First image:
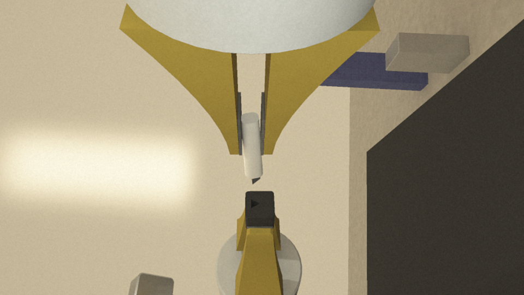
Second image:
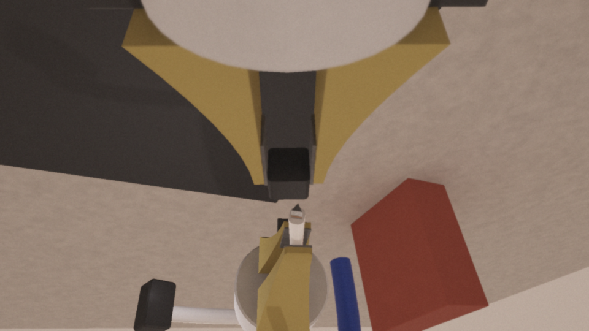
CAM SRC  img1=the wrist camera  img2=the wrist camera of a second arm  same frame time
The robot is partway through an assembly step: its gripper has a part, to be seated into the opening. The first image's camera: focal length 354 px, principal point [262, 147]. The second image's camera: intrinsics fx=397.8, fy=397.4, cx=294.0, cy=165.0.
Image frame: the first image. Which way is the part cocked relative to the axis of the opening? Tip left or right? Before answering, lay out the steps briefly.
Tip at [254, 180]
50 mm back along its center line: [249, 118]
If it were straight, that would be at [254, 118]
The difference has a component of 4.2 px left
At about 2.19 px/mm, that's 4.2 / 2.19 = 1.9 mm
Its tail end leans asin(1.9 / 50) = 2° that way, so its tip points right
Answer: Right
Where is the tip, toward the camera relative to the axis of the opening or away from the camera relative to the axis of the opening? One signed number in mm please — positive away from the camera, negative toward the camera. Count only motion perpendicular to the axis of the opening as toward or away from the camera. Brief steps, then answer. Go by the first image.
The first image: tip at [254, 180], opening at [254, 203]
The second image: tip at [297, 208], opening at [288, 189]
Let g be the gap along the axis, d the offset away from the first image's camera, and s the offset to the right in the first image
s ≈ 0.4 mm
In the first image it looks 13.2 mm out along the axis: 0.5 g + 0.87 d = 13.2
In the second image it looks 4.0 mm across the axis (right is positive): 1.0 d = 4.0
Solving: g = 19.4 mm, d = 4.0 mm
Answer: 4.0
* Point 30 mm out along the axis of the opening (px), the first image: [253, 175]
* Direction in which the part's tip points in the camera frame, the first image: [0.03, 0.63, 0.77]
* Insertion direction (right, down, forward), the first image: [-0.01, 0.63, 0.78]
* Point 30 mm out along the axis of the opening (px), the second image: [289, 218]
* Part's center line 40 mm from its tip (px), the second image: [296, 242]
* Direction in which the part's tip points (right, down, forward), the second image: [0.00, -0.59, -0.81]
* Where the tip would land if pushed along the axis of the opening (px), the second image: [297, 189]
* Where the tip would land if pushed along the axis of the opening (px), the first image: [254, 197]
